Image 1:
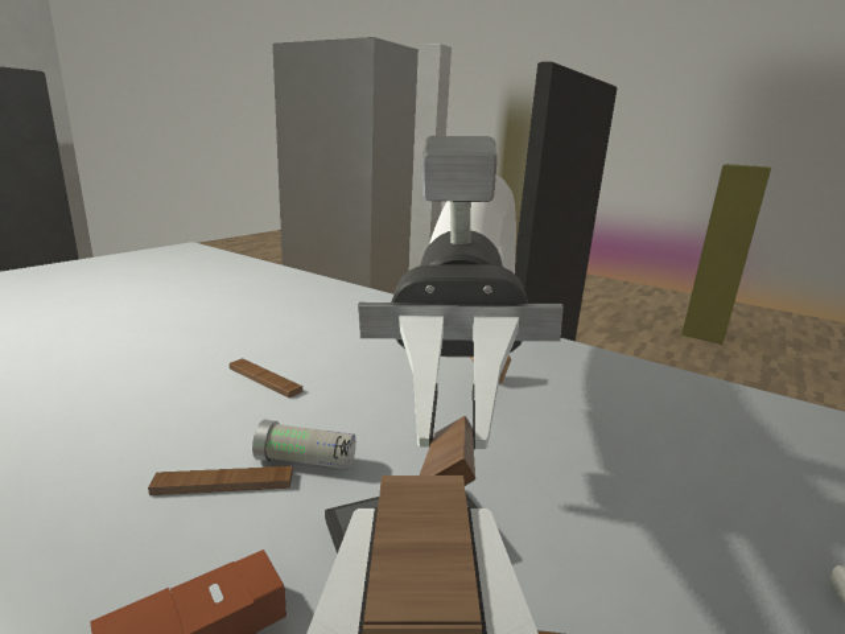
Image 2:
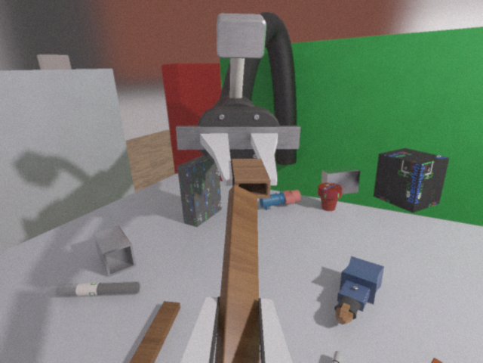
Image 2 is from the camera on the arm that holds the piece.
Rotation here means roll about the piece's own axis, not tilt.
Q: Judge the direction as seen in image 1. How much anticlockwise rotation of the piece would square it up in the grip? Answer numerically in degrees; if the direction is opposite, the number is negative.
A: -32
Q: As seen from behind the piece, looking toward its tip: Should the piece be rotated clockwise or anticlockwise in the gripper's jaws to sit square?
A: Anticlockwise
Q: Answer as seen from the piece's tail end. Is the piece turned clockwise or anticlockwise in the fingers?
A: Clockwise
